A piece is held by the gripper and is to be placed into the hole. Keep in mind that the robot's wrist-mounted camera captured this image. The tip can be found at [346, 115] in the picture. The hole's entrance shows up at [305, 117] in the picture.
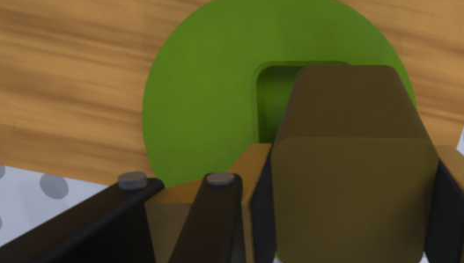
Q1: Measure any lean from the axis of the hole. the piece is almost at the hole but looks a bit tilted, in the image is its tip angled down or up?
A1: its tip is angled up.
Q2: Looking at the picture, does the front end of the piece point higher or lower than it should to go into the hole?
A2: higher
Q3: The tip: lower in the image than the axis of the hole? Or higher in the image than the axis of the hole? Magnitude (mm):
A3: higher, 4.3 mm
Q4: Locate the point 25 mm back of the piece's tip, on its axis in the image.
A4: [347, 143]
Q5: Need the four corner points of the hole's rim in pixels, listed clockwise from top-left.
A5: [254, 66], [356, 66], [353, 164], [259, 163]
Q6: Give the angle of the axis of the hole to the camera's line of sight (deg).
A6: 11°
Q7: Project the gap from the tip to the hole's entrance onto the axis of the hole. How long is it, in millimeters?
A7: Can't tell exactly from nearly end-on: probably 14 to 32 mm. A side view would help.
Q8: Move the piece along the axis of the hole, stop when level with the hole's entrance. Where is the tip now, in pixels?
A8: [344, 106]
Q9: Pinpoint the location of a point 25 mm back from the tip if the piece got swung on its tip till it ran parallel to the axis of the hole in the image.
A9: [349, 131]
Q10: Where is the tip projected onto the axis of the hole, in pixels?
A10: [303, 127]
